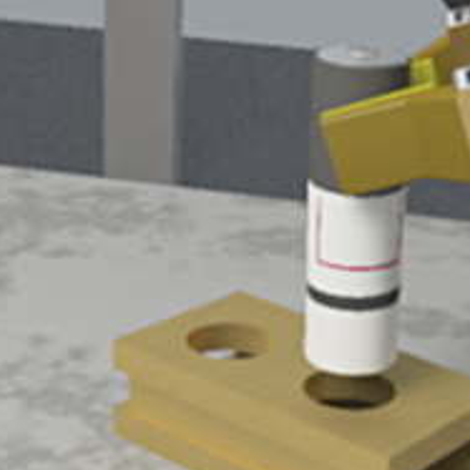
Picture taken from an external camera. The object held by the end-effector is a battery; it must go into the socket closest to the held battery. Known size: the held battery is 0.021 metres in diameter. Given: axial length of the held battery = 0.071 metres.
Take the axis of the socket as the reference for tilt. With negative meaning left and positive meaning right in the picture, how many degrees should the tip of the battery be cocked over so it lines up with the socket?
-2°
